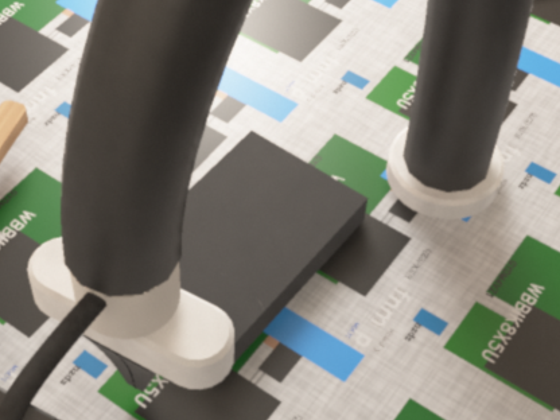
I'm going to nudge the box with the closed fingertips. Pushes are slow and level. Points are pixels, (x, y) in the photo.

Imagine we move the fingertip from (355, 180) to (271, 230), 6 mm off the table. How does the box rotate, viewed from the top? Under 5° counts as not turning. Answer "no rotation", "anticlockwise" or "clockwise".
no rotation
